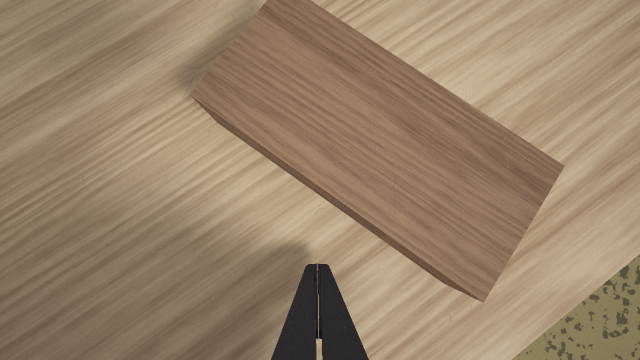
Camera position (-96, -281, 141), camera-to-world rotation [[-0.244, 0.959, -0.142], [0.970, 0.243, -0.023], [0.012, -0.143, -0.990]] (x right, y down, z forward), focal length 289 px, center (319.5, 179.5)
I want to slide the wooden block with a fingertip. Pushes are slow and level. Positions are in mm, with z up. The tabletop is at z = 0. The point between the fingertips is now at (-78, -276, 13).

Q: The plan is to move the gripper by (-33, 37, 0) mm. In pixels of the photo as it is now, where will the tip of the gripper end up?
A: (417, 214)

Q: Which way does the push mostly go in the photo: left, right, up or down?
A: right

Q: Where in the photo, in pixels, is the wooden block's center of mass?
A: (367, 141)

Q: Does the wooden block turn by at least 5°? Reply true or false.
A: true

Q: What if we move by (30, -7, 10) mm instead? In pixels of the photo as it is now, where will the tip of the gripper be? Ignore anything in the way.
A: (279, 345)

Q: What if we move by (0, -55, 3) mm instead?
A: (190, 235)

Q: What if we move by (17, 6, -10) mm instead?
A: (320, 305)

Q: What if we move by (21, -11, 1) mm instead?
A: (279, 311)

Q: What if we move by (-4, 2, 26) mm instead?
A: (326, 269)

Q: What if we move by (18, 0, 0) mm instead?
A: (307, 309)
